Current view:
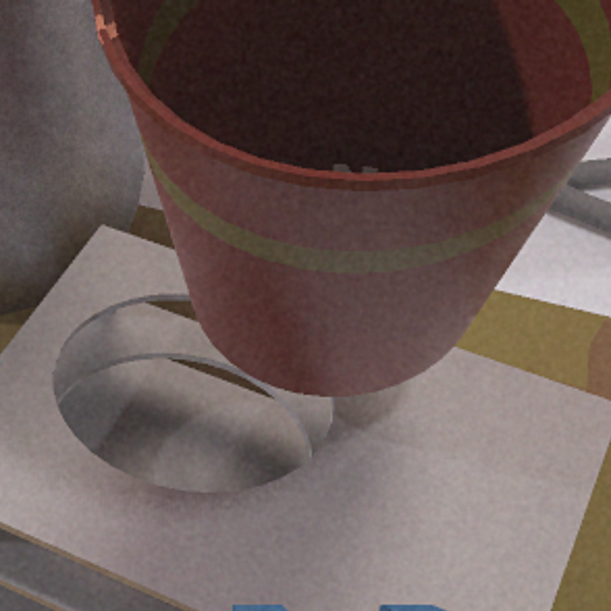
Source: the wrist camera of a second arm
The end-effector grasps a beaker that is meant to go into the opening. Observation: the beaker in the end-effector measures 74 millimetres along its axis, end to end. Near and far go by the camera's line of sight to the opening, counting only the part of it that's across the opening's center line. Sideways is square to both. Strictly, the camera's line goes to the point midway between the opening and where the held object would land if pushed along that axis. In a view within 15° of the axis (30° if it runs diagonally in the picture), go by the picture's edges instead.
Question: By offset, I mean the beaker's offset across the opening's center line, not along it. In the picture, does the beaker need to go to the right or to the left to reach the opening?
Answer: It needs to go to the left.

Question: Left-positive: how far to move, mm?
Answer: 19 mm

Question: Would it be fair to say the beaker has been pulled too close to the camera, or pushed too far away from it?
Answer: pushed

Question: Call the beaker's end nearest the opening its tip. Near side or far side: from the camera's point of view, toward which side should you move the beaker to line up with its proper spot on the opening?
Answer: Near side

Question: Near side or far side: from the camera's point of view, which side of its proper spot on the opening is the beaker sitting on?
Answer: Far side

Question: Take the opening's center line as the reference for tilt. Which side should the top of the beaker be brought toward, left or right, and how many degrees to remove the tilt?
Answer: Right, 6°

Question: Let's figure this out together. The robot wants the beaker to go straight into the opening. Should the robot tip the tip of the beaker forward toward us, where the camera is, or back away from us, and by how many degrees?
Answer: Forward toward us, 17 degrees.

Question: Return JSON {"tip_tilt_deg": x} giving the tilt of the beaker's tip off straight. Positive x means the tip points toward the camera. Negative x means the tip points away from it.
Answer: {"tip_tilt_deg": -17}
